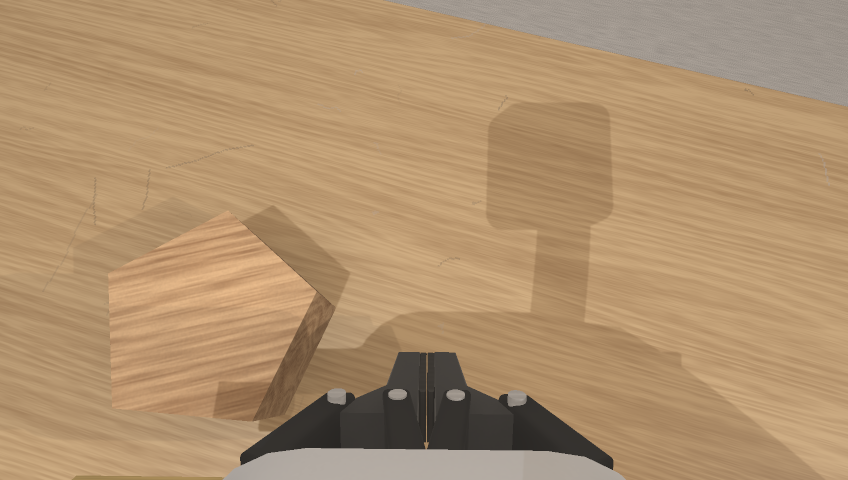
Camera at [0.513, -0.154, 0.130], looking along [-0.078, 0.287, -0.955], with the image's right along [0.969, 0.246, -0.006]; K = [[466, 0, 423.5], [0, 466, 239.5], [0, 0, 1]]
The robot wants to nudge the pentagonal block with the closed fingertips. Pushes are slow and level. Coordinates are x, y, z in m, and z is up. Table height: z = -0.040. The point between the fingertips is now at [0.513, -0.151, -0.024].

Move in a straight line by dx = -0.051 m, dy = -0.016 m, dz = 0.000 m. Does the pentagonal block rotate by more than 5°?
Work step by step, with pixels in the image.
The push goes from [426, 375] to [258, 384].
In the image, it goes mostly left.
The center of mass is at [225, 323].
The push's line passes below the center of mass.
Pushing left, below the center of mass, turns it clockwise.
Answer: Yes.

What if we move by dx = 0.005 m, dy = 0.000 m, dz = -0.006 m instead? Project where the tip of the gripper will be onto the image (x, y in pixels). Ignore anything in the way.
[442, 379]
